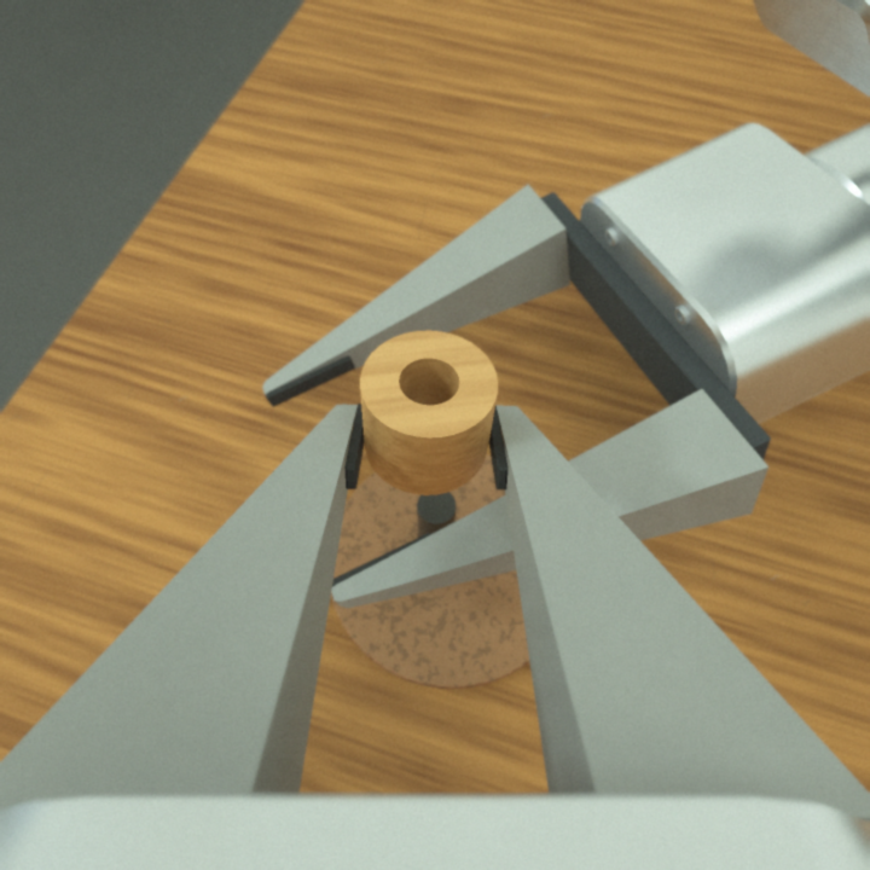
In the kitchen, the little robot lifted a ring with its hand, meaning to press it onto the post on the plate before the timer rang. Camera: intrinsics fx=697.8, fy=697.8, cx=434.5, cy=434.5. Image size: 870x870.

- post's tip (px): (436, 505)
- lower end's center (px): (426, 442)
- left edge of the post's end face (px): (416, 504)
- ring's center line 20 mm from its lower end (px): (429, 384)
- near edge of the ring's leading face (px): (424, 495)
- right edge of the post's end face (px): (456, 505)
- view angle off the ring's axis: 34°
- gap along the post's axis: 3.67 cm
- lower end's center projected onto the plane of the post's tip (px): (425, 509)
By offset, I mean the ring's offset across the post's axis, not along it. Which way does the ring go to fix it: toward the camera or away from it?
Away from the camera, 1.2 mm.
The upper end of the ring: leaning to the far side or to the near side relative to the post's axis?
far side
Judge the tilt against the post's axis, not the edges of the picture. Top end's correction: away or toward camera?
toward
